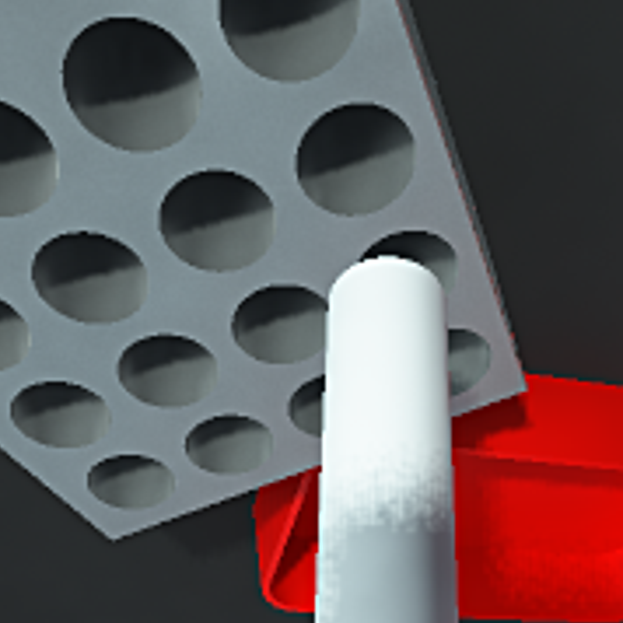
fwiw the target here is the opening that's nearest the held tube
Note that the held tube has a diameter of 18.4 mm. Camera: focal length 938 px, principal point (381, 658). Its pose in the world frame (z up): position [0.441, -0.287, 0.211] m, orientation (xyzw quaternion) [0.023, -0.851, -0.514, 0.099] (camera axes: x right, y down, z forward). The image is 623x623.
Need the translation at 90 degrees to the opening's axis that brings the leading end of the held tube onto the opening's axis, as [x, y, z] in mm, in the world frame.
[-0.8, 3.6, 0.0]
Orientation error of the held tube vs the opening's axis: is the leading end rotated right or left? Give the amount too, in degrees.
Right, 8 degrees
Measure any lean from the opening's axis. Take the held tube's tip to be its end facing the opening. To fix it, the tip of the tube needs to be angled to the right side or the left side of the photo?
It needs to be angled to the left side.
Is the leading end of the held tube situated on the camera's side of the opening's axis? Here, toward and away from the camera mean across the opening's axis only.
Yes
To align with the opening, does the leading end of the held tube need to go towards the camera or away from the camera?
Away
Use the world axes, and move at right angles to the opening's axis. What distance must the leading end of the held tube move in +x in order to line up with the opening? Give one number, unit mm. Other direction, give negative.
-1
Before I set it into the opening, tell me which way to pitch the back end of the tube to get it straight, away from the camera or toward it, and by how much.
Away from the camera by 2°
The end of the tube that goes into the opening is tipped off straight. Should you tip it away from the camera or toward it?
toward
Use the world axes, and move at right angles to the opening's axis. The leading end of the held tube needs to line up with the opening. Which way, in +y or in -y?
+y
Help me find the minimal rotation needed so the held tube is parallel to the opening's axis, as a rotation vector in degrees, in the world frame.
[1, -9, 0]
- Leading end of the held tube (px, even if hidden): (387, 302)
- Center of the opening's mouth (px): (356, 162)
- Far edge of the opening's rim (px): (367, 214)
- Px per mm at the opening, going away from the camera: 5.1
